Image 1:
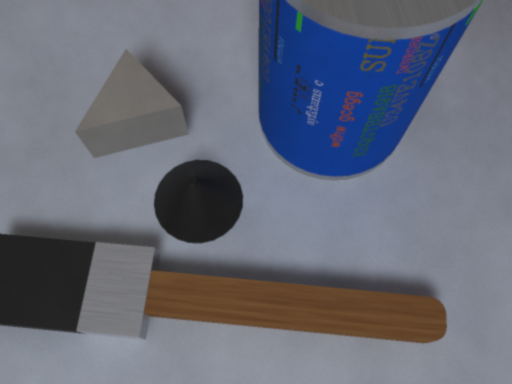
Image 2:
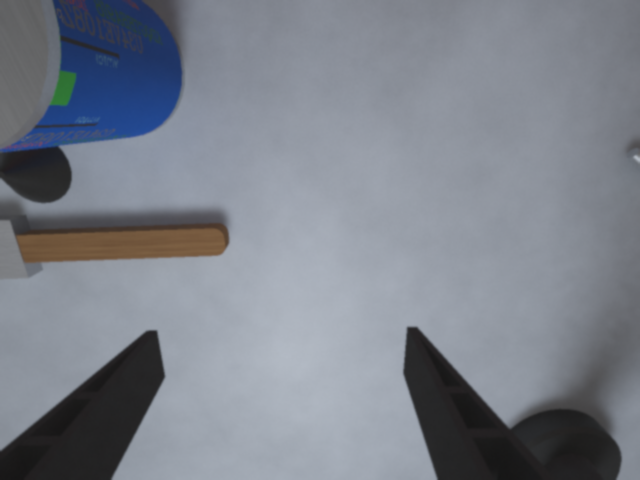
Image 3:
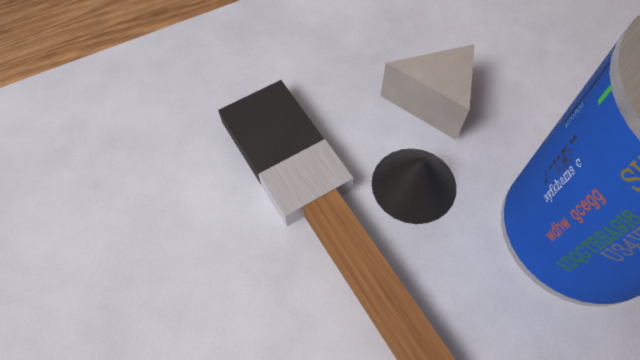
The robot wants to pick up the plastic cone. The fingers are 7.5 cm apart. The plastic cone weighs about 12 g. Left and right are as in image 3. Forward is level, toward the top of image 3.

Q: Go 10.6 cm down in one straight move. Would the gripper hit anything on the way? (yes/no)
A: no
